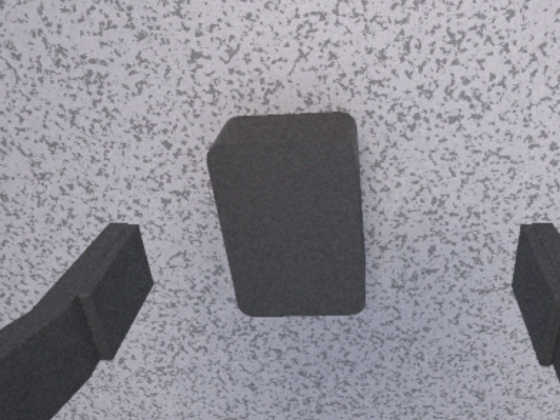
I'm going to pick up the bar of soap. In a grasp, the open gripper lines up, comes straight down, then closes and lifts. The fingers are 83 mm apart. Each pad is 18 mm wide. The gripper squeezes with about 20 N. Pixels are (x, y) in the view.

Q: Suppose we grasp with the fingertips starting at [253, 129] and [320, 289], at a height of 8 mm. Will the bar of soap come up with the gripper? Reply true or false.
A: false
